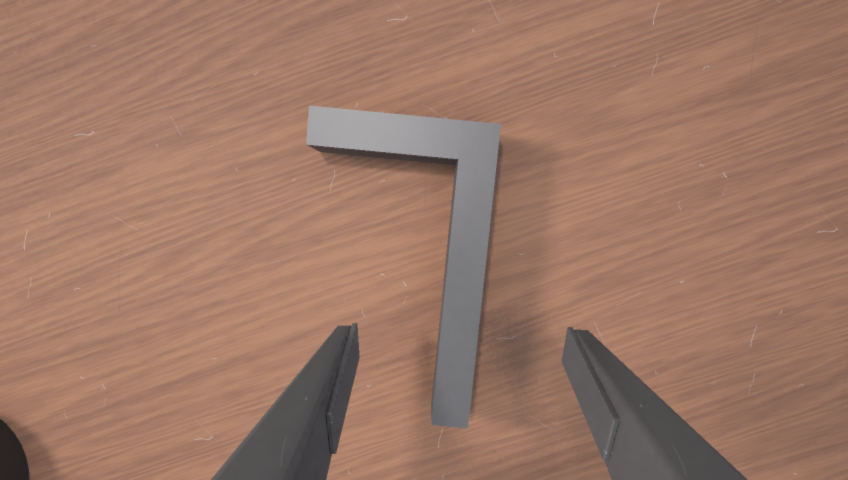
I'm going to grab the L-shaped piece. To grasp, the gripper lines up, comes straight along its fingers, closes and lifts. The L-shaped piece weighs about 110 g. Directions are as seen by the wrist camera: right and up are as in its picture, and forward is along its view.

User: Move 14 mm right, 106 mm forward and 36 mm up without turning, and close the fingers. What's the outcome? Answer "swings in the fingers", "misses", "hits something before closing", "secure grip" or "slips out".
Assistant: secure grip

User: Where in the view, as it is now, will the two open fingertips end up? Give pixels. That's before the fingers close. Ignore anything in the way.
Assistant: (411, 231) and (524, 233)

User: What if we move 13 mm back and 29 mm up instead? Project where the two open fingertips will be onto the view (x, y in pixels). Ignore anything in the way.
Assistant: (351, 247) and (579, 251)

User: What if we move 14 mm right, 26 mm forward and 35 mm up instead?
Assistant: (406, 229) and (577, 231)

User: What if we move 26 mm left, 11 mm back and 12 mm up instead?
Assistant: (263, 308) and (487, 312)

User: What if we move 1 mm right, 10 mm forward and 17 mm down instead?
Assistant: (366, 383) and (556, 387)

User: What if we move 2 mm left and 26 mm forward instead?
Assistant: (364, 323) and (535, 326)

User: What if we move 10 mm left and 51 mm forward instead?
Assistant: (354, 311) and (501, 314)

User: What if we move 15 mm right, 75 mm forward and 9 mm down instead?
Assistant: (413, 322) and (543, 325)
